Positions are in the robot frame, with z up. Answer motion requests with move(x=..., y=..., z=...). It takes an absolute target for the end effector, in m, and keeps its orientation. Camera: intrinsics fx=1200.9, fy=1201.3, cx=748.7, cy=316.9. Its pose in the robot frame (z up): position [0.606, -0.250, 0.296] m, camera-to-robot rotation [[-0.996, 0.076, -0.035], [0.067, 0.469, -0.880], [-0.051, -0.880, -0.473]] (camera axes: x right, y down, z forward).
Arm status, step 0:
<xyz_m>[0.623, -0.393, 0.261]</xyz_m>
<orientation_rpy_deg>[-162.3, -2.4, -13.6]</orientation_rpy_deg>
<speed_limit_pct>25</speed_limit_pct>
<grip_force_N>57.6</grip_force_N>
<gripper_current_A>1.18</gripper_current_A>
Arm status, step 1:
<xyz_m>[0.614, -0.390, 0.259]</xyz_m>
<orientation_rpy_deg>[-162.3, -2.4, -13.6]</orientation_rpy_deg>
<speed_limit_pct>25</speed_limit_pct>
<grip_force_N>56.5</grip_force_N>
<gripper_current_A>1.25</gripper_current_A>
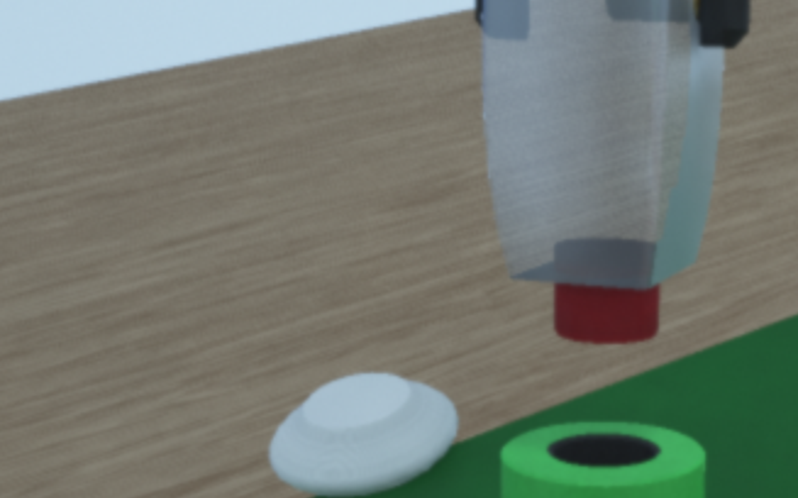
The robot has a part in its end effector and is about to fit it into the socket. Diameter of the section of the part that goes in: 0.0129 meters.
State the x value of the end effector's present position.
0.614 m

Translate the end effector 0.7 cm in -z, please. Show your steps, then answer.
Now at [0.614, -0.390, 0.259]
Move by [0.000, 0.000, -0.007]
x: 0.614 + 0.000 = 0.614
y: -0.390 + 0.000 = -0.390
z: 0.259 - 0.007 = 0.252
Answer: move(x=0.614, y=-0.390, z=0.252)

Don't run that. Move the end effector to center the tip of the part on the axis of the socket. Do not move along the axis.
move(x=0.614, y=-0.390, z=0.259)

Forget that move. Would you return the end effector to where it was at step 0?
move(x=0.623, y=-0.393, z=0.261)
